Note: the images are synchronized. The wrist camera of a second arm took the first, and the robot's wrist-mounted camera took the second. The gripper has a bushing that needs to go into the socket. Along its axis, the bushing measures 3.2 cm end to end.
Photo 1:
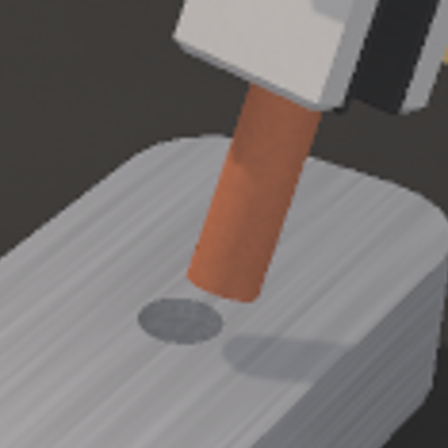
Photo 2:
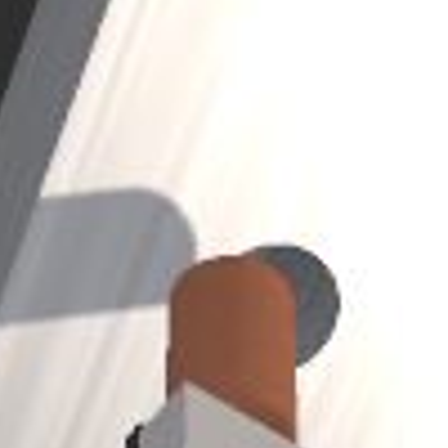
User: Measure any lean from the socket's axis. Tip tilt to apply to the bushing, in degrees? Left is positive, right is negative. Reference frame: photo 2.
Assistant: +11.7°

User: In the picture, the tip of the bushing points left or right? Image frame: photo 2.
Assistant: right

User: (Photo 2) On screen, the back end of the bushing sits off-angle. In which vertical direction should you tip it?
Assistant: Up

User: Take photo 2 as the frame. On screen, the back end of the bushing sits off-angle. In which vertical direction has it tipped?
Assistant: Down

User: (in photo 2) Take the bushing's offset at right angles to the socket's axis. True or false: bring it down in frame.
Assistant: True

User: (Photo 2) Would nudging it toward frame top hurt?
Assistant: Yes
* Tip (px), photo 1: (222, 286)
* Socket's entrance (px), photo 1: (180, 320)
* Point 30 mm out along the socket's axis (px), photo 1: (204, 26)
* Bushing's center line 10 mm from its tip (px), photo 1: (257, 183)
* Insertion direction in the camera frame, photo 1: [0.01, 0.83, 0.55]
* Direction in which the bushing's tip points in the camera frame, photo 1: [-0.26, 0.91, 0.33]
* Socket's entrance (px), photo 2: (272, 310)
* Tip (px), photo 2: (230, 306)
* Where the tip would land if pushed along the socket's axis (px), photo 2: (208, 269)
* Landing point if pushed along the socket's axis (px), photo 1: (217, 341)

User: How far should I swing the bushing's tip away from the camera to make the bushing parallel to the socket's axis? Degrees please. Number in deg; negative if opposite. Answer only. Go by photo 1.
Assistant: 15.6
